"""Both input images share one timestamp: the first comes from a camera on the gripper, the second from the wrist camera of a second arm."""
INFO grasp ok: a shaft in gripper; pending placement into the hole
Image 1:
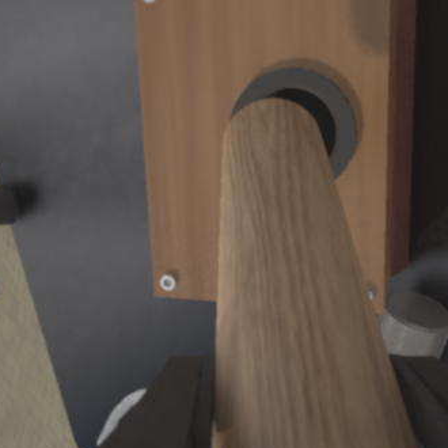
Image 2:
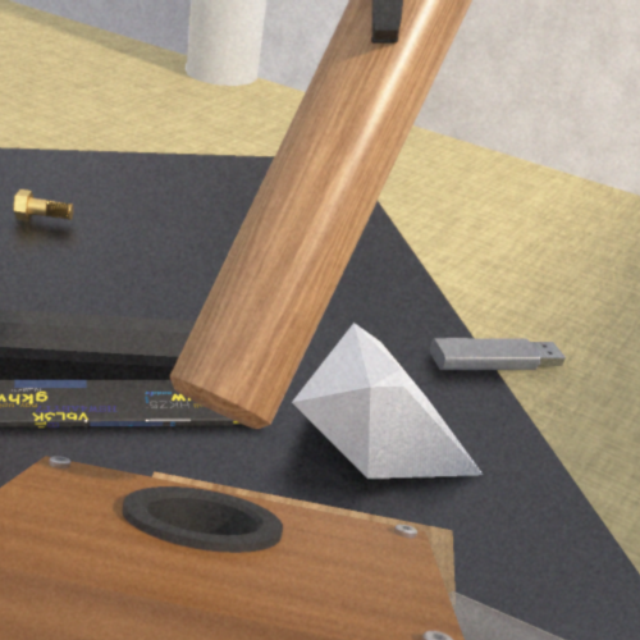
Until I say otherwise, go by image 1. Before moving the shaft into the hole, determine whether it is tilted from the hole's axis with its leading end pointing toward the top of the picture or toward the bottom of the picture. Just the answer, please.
Up
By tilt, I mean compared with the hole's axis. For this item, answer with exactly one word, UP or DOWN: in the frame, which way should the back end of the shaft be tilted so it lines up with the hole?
UP
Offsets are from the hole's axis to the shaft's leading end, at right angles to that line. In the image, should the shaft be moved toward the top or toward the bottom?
Bottom
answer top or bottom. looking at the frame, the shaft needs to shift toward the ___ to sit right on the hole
bottom
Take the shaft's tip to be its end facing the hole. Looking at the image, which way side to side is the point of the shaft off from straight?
Left
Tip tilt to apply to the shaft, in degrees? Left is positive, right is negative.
-16.0°
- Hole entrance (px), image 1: (290, 133)
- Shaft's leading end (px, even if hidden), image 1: (271, 142)
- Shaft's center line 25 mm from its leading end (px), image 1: (277, 188)
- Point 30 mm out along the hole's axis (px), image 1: (264, 151)
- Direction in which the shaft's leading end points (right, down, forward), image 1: [0.00, -0.48, 0.88]
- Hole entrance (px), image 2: (203, 512)
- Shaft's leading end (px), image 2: (216, 409)
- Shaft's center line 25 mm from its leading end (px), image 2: (266, 304)
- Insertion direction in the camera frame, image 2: [-0.16, 0.95, 0.25]
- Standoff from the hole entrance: 2.34 cm
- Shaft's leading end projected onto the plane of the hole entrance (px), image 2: (198, 511)
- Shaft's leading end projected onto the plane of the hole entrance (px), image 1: (290, 129)
